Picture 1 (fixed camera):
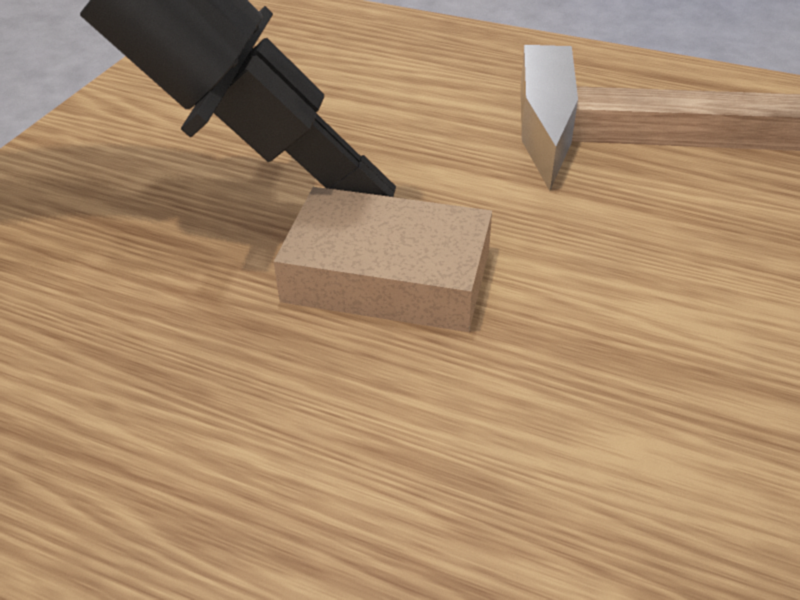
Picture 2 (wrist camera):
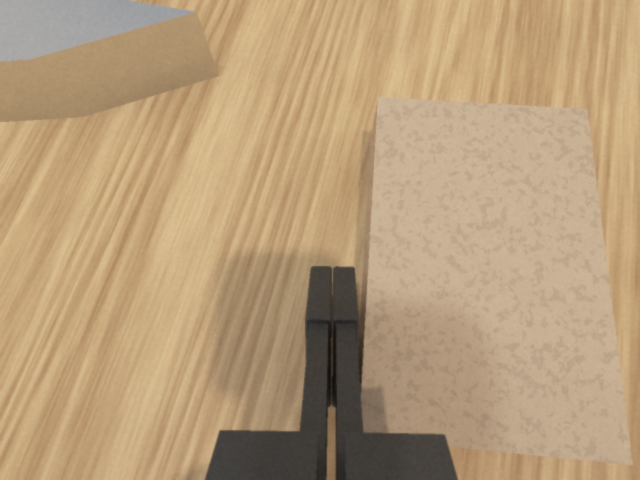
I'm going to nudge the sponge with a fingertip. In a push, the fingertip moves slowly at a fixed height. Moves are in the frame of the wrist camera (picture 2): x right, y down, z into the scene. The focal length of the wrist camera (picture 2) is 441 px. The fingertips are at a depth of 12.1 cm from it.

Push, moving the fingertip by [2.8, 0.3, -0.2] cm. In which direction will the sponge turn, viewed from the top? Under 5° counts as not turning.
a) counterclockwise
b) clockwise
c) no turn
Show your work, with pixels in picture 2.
The push goes from [332, 306] to [434, 319].
In picture 2, it goes mostly right.
The center of mass is at [471, 267].
The push's line passes below the center of mass.
Pushing right, below the center of mass, turns it counterclockwise.
Answer: a
